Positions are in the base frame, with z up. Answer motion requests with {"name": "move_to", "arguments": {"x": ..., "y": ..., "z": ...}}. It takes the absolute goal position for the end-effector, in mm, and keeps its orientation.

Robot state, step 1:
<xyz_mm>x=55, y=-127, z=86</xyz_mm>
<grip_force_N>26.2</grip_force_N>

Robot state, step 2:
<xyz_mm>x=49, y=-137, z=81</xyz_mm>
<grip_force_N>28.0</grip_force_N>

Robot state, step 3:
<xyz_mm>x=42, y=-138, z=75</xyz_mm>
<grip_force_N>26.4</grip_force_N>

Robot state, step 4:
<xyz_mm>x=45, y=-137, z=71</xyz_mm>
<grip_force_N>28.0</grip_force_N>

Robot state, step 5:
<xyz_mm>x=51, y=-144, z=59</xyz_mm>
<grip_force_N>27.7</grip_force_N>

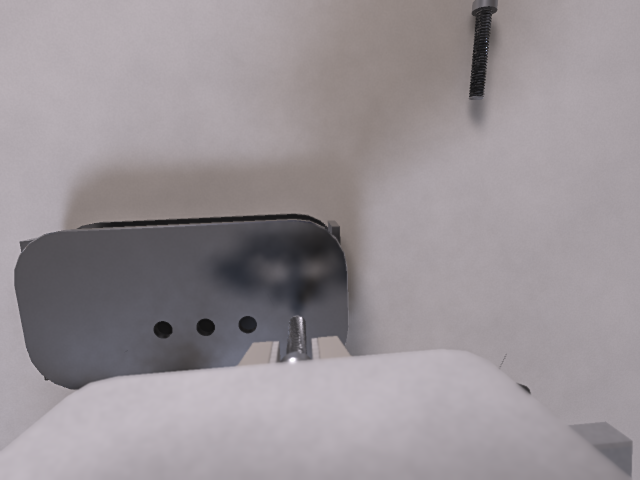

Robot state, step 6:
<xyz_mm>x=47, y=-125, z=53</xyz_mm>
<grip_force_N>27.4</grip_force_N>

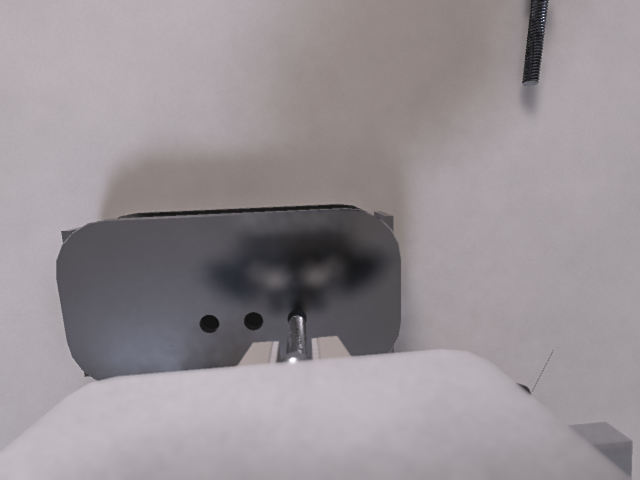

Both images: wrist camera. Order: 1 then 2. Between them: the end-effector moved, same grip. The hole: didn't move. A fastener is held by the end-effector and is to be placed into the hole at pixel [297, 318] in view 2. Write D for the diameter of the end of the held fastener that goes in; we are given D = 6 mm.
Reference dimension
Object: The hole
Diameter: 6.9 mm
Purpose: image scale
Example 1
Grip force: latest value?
27.4 N
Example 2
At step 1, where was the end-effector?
x=55, y=-127, z=86
